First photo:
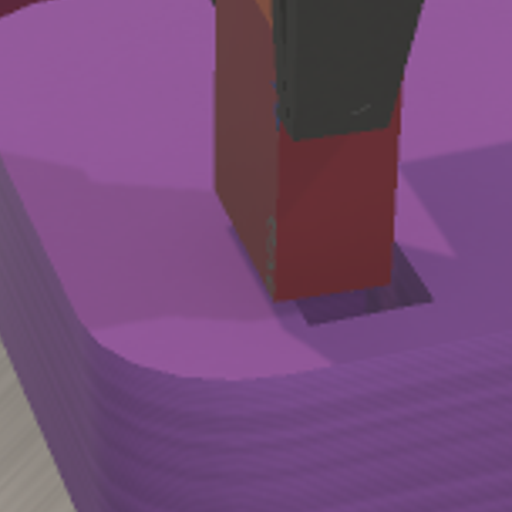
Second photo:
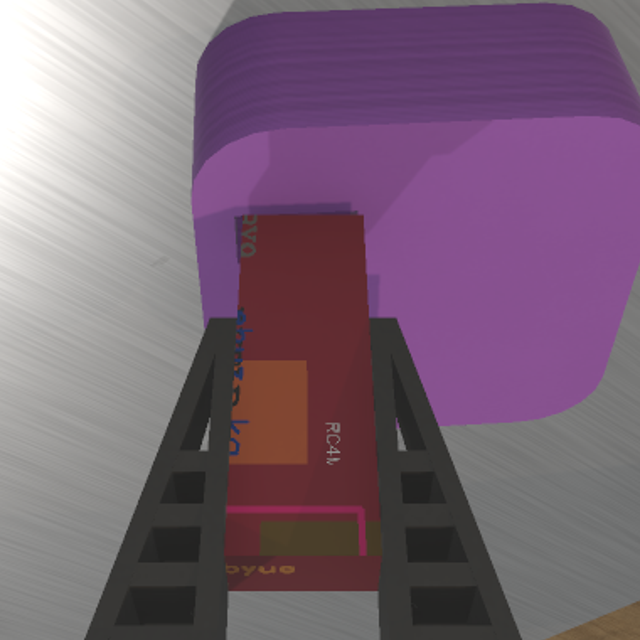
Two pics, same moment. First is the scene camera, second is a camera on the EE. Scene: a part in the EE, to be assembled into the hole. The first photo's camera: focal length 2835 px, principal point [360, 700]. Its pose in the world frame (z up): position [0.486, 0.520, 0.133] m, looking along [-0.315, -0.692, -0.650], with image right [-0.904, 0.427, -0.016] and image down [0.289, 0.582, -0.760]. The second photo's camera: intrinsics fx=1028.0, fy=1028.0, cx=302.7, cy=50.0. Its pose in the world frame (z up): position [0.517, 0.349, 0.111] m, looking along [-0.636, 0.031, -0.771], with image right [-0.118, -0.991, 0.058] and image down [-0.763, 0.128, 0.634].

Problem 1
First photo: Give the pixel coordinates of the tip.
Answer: [300, 236]
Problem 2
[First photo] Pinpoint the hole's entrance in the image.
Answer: [337, 257]
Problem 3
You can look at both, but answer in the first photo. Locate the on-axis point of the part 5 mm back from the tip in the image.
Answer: [302, 176]
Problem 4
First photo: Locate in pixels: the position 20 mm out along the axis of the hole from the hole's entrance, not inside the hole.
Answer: [331, 6]
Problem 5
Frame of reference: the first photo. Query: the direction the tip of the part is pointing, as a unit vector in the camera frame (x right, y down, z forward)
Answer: [-0.04, 0.73, 0.68]
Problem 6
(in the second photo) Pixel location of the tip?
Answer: [303, 236]
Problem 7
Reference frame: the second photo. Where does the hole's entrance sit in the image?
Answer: [296, 237]
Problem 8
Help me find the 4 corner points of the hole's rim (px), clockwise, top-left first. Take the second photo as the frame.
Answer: [234, 216], [358, 210], [355, 258], [237, 263]
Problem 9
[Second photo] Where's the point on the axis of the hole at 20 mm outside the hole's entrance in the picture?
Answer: [305, 371]
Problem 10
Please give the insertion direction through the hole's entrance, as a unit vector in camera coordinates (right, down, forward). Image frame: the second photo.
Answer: [-0.06, -0.63, 0.77]
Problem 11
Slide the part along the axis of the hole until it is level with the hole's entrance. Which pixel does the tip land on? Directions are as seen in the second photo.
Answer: [302, 224]
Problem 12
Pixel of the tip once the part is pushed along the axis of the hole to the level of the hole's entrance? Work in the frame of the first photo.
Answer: [301, 259]
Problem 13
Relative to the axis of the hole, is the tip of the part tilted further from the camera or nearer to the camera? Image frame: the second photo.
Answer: nearer
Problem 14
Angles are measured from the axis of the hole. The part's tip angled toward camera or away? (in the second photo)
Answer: toward
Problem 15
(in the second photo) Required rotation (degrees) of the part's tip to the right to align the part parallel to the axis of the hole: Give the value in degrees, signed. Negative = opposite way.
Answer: -3
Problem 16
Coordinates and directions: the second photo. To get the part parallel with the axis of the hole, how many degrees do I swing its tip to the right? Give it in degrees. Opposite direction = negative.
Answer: -3
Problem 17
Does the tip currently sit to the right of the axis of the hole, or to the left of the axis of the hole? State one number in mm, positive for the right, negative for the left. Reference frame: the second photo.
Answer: +0.9
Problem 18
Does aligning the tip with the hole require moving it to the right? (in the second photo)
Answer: no
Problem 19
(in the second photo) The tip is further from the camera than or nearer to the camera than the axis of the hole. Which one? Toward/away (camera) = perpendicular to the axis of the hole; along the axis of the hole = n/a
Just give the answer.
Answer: nearer
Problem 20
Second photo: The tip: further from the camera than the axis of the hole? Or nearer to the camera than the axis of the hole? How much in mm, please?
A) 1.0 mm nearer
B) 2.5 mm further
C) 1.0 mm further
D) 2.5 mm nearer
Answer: D
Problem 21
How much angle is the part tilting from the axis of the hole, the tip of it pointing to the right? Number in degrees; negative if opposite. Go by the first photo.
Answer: -3
